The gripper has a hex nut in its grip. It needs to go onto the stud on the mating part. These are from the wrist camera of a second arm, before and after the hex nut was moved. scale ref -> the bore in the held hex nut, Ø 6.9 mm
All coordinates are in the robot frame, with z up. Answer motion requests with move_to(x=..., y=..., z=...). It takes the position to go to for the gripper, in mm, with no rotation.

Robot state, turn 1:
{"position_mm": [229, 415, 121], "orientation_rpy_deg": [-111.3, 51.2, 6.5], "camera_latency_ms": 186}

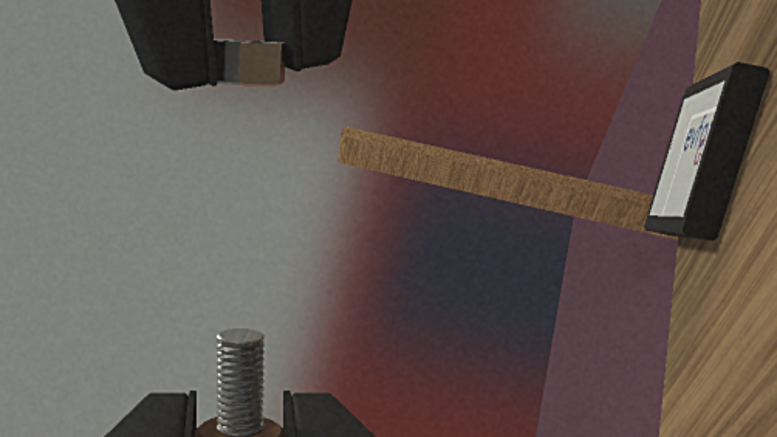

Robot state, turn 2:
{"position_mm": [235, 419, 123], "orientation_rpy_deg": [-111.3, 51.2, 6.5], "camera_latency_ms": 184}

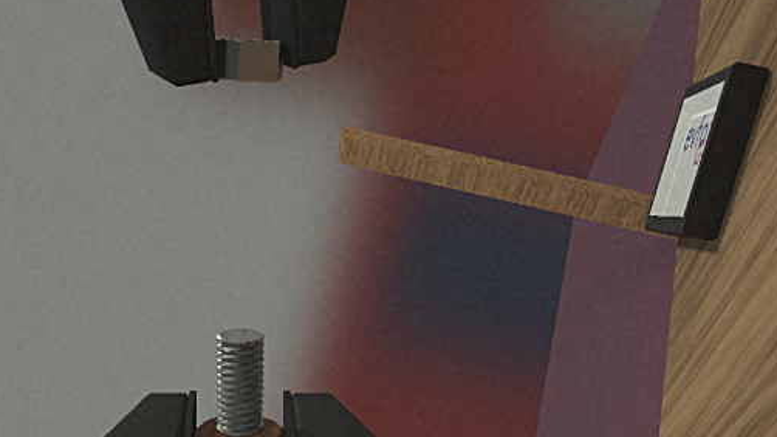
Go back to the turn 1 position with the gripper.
move_to(x=229, y=415, z=121)
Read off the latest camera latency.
184 ms
